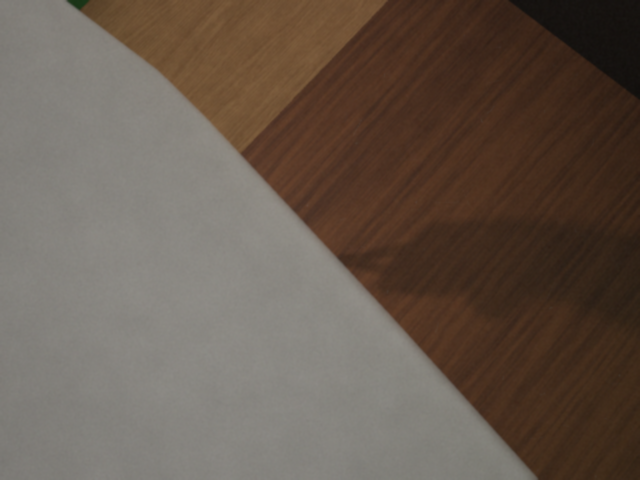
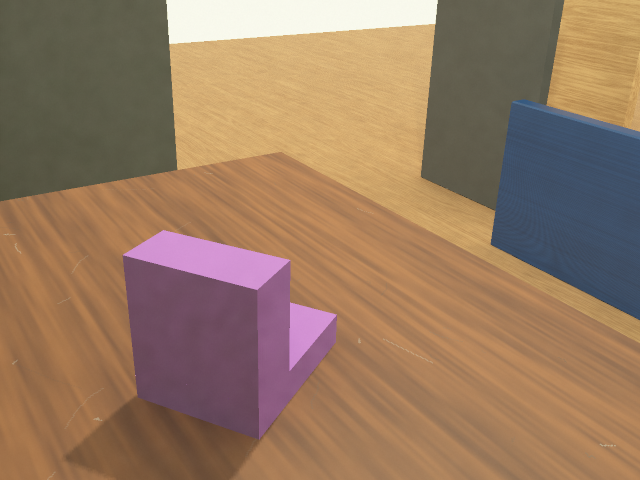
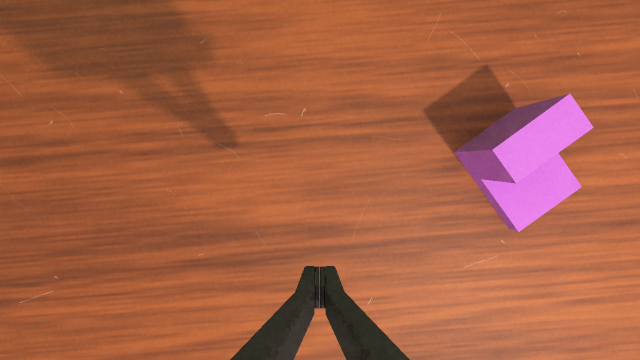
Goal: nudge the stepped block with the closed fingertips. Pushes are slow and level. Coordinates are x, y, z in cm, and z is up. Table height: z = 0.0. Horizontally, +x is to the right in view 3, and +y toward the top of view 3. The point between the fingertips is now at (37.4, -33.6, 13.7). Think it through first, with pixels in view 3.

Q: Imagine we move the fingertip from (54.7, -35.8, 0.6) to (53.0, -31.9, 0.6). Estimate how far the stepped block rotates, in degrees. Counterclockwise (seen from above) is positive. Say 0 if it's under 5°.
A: Center of mass: (518, 154)
Path: (545, 252) to (524, 202)
The line of the push goes through the center of mass.
That leaves almost no lever to turn it.
Answer: 0
